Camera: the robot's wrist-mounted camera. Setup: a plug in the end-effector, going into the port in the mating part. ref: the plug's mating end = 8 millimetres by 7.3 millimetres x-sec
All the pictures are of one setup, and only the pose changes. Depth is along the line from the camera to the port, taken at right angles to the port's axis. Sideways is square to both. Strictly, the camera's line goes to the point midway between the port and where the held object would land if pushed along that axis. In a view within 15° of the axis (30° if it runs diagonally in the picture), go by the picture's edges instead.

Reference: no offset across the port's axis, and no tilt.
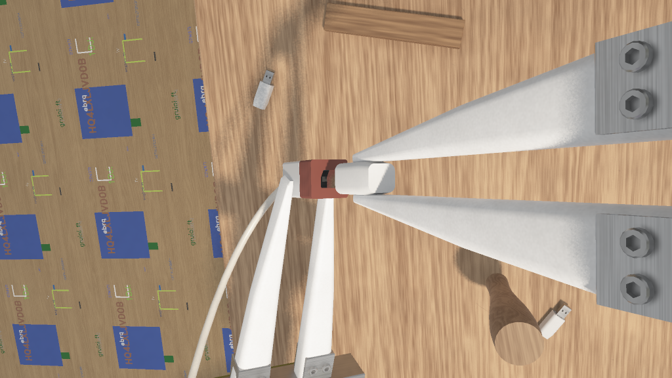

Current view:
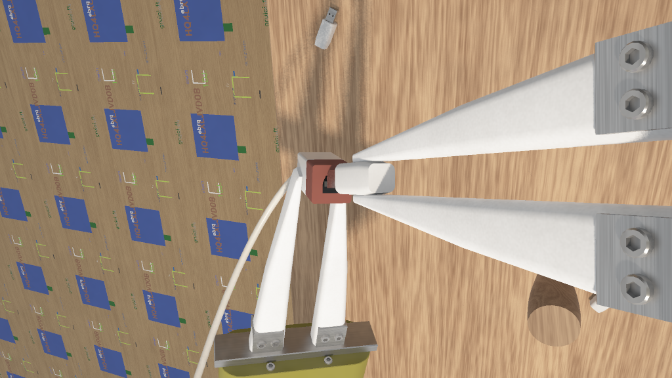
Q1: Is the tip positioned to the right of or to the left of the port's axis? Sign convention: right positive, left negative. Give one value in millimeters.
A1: +1.0
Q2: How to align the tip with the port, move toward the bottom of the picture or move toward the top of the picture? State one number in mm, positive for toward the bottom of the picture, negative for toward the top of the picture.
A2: +2.6
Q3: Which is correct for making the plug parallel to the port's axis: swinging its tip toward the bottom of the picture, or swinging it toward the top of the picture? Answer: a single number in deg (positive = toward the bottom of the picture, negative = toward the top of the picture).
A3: -11
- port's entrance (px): (332, 184)
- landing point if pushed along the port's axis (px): (334, 178)

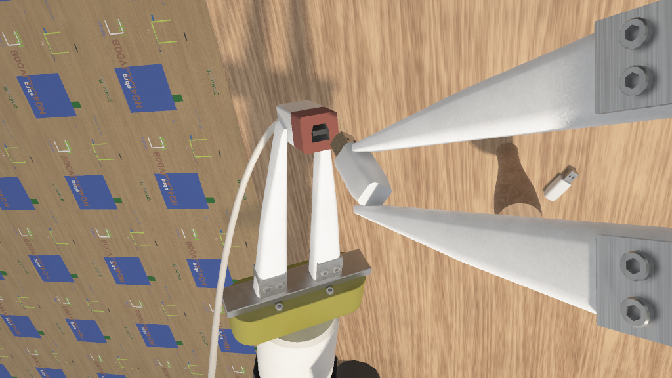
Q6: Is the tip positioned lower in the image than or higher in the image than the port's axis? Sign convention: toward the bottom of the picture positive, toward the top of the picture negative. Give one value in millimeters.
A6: -1.7
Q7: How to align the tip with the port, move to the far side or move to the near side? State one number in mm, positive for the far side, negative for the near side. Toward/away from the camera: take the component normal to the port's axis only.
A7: -2.0
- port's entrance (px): (320, 132)
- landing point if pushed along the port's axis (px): (325, 131)

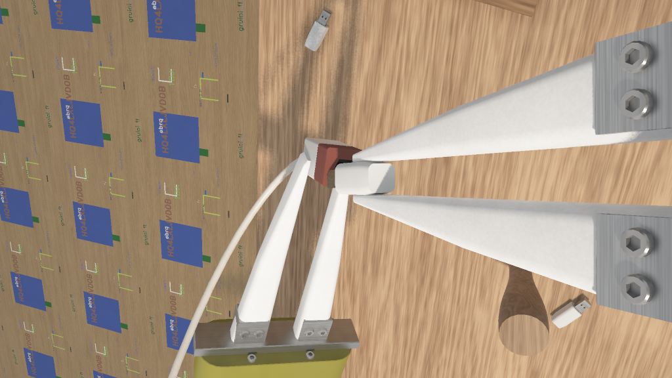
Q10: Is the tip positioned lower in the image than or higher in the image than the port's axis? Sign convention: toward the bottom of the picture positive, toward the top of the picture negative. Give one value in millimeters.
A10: +5.5
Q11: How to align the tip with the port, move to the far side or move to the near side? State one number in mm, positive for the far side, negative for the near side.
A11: +1.8
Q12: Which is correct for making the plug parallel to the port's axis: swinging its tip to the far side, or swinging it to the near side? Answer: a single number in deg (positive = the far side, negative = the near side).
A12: +1
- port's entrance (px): (344, 168)
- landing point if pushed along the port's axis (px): (334, 178)

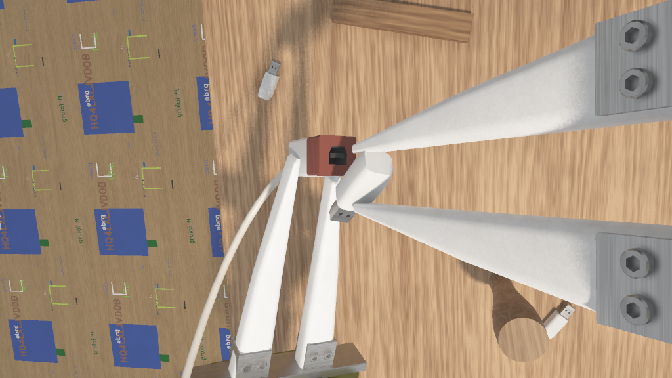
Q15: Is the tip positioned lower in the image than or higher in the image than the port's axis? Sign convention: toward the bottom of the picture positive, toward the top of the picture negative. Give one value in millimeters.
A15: +24.3
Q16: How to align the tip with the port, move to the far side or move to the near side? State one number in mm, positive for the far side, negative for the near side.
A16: +1.4
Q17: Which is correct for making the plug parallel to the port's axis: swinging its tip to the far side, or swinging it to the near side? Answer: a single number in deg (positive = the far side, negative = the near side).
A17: +1
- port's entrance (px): (338, 155)
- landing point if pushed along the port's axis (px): (334, 213)

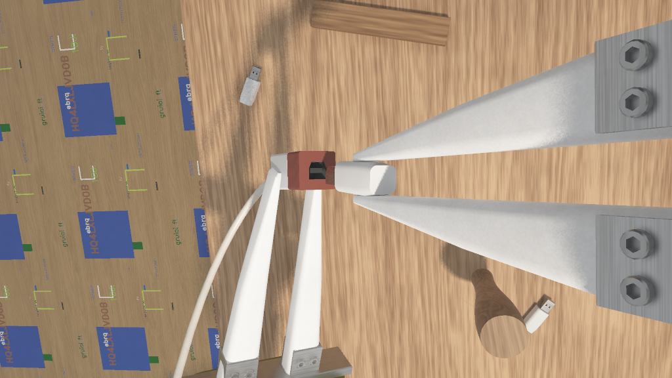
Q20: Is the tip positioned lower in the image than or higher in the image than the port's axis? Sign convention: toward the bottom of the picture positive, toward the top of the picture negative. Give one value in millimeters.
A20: +2.1
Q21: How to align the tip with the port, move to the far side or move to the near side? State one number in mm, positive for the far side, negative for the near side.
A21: -3.1
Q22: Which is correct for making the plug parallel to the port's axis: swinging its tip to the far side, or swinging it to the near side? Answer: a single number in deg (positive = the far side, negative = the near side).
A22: 0
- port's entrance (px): (317, 170)
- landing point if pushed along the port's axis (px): (324, 175)

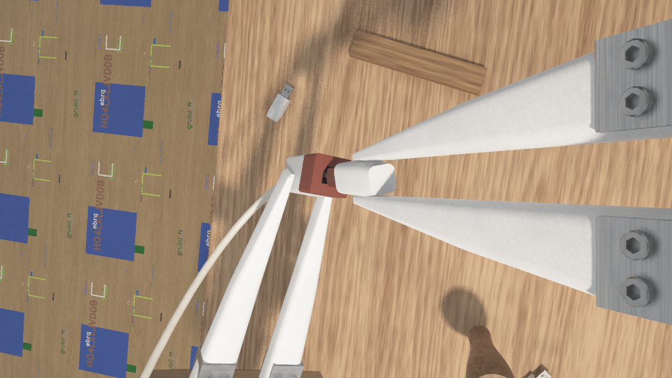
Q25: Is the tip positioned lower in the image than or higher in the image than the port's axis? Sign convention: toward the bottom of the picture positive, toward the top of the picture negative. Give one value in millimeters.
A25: 0.0
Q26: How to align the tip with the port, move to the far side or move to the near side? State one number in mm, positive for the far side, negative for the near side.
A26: -0.1
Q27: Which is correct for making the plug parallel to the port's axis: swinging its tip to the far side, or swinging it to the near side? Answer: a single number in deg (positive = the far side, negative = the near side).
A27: +1
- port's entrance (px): (331, 175)
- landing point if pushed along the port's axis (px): (331, 175)

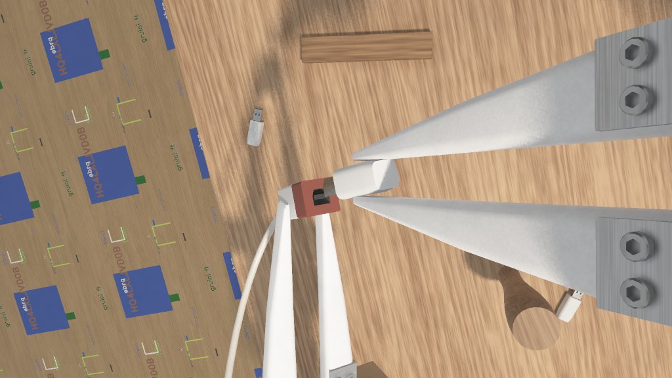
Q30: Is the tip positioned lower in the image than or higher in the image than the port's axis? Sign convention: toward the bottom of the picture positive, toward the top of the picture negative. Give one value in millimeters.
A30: -2.9
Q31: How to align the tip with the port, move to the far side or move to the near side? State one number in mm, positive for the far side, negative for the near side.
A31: +5.1
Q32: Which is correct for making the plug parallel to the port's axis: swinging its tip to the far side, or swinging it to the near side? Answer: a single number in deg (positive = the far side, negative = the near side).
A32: +7
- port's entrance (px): (320, 196)
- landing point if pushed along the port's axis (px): (309, 192)
